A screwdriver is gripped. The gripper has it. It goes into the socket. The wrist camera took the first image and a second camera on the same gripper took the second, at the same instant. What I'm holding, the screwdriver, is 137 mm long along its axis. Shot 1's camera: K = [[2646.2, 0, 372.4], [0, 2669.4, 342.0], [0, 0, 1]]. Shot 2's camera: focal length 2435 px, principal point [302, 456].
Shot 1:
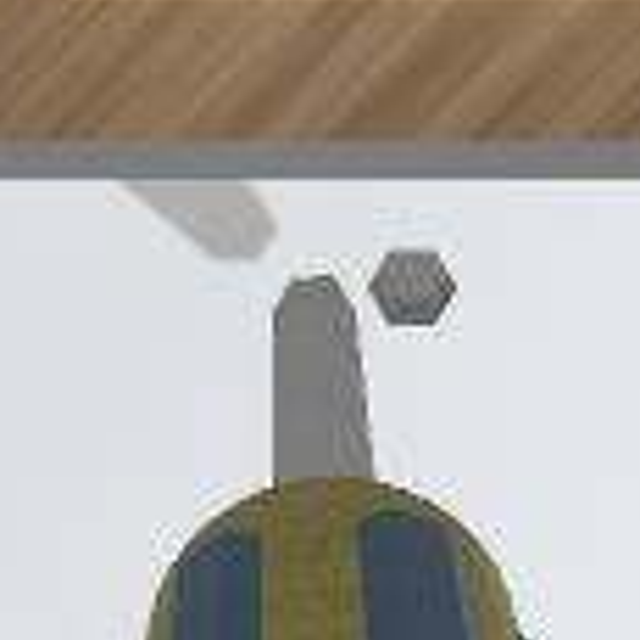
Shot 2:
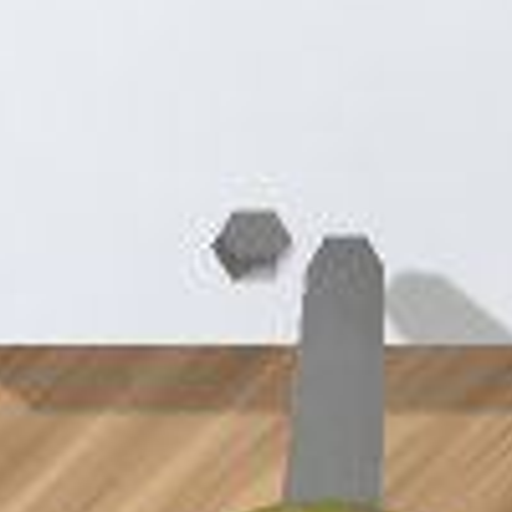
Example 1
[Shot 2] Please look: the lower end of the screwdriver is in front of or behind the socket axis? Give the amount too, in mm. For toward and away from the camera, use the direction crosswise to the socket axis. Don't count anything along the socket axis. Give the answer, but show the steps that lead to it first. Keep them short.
Shot 2: leading end at [345, 266], socket at [254, 247]
Shot 1: leading end at [314, 310], socket at [412, 288]
Let g be the gap along the axis, d the offset away from shot 2's camera, and s the offset to the right in shot 2
s ≈ 7.9 mm
In shot 2 it looks 1.1 mm out along the axis: 0.29 g + 0.96 d - 0.06 s = 1.1
In shot 1 it looks 1.4 mm out along the axis: 0.27 g - 0.96 d - 0.06 s = 1.4
Solving: g = 6.2 mm, d = -0.2 mm
Answer: in front, 0.2 mm

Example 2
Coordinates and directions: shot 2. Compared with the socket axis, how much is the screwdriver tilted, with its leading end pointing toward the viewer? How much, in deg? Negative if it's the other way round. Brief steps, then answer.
Leading end at [345, 266]
30 mm back along its center line: [338, 395]
If it were straight, that would be at [352, 386]
The difference has a component of 9.5 px away from the viewer
At about 12.75 px/mm, that's 9.5 / 12.75 = 0.7 mm
Its tail end leans asin(0.7 / 30) = 1° that way, so its leading end points toward the viewer
Answer: 1
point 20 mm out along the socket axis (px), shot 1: [415, 362]
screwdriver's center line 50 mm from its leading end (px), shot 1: [325, 522]
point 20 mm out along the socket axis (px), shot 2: [249, 318]
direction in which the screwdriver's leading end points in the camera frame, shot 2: [0.04, -0.39, 0.92]
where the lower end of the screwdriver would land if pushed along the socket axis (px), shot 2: [344, 246]
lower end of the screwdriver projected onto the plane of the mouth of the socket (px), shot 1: [315, 289]

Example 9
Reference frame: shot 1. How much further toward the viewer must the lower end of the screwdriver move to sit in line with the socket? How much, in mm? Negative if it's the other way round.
0.2

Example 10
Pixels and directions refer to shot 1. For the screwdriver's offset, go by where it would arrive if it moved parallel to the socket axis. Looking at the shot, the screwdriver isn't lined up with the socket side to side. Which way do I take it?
Right
